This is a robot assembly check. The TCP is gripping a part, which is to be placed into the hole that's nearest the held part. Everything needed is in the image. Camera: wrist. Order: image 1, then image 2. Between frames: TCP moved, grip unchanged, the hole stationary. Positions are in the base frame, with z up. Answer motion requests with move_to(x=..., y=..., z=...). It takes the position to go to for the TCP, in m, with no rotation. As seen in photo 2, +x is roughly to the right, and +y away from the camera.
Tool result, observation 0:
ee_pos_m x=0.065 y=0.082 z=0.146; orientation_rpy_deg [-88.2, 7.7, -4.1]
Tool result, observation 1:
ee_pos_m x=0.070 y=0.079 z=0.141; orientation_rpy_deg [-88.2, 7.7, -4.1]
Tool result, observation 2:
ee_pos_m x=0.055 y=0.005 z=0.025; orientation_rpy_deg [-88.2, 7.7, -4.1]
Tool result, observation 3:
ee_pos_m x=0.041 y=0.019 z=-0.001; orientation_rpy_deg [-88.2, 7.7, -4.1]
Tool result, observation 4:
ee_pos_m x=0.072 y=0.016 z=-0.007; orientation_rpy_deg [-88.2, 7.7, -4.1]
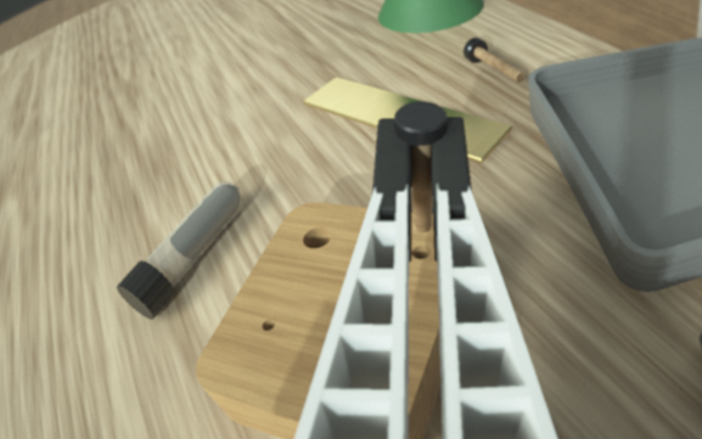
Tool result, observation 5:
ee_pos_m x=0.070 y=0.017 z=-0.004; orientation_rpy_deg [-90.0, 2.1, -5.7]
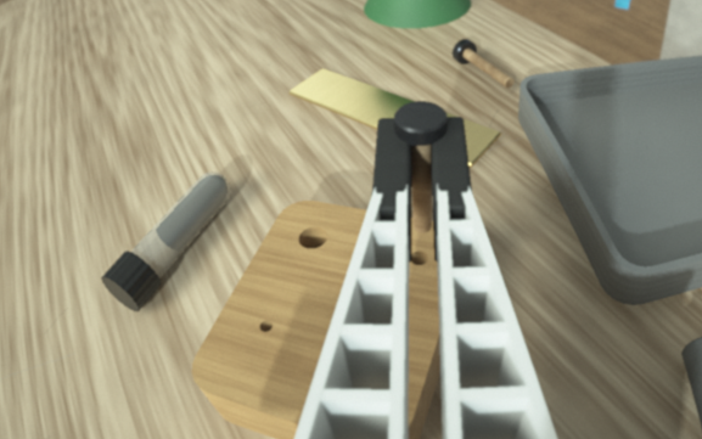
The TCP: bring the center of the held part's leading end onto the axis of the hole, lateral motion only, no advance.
move_to(x=0.068, y=0.014, z=-0.004)
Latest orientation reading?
[-90.0, 2.1, -5.7]
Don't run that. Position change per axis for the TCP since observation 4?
x=-0.002 y=0.001 z=0.003
